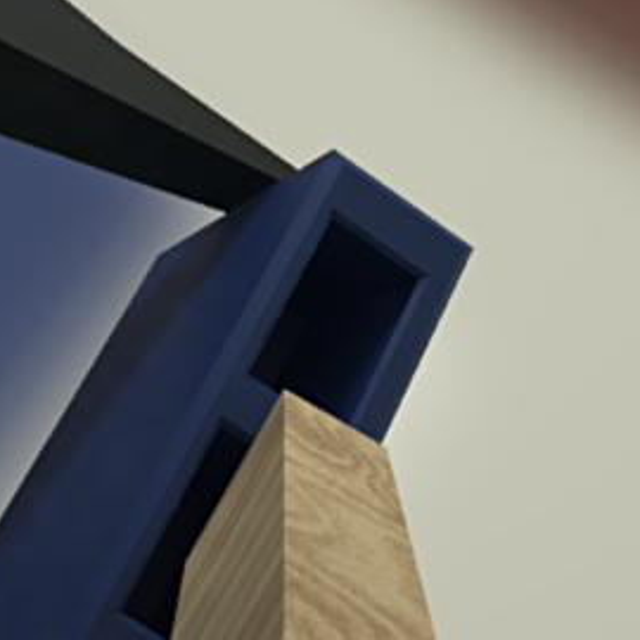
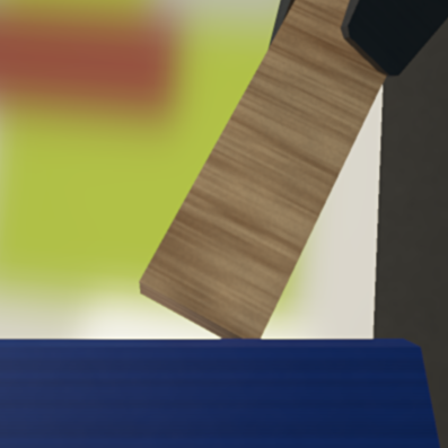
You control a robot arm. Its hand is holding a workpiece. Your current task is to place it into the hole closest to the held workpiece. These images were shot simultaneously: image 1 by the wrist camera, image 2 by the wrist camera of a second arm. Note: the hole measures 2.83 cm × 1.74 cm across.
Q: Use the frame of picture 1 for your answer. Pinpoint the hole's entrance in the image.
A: (225, 548)
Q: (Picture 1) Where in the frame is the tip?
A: (286, 504)
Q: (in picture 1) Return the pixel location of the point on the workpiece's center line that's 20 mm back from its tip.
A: (286, 558)
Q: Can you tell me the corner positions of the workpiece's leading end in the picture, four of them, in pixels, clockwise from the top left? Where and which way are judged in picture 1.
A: (284, 389), (386, 448), (289, 620), (186, 561)
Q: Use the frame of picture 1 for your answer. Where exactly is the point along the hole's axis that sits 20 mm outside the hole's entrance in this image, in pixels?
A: (280, 547)
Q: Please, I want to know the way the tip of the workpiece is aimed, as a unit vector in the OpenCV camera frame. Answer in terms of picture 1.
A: [0.00, 0.00, 1.00]
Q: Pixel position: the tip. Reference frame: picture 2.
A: (194, 318)
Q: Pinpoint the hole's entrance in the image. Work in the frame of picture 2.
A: (233, 354)
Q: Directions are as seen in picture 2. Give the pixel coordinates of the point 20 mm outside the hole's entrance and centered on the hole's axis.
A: (228, 262)
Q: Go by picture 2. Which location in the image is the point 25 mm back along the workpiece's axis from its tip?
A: (246, 218)
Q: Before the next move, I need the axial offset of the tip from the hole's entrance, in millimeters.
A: 8
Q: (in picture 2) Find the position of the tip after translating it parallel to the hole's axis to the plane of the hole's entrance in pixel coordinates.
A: (195, 356)
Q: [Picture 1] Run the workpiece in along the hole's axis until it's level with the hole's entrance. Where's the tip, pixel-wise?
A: (264, 506)
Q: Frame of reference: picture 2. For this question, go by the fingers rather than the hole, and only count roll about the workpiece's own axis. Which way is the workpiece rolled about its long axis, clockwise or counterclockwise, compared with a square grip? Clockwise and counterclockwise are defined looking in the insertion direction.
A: clockwise
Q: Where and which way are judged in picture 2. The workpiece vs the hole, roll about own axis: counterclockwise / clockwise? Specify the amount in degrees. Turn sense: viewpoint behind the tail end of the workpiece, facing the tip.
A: 4° counterclockwise
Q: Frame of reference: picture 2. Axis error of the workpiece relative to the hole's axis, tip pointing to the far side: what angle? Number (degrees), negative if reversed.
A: 7
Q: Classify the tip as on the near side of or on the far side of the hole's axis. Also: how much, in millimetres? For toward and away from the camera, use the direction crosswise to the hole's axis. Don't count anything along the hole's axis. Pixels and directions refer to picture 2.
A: 2 mm to the far side
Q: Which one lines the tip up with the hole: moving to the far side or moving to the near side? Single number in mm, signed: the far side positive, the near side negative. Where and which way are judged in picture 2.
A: -2
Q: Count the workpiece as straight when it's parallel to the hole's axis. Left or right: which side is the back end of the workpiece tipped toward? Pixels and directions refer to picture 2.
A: Right
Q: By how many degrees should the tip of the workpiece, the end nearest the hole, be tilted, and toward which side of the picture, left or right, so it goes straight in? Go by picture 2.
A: 29° to the right
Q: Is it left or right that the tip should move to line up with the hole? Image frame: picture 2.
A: right
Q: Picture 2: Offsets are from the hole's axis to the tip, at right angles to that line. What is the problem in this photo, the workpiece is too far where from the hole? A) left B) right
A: A
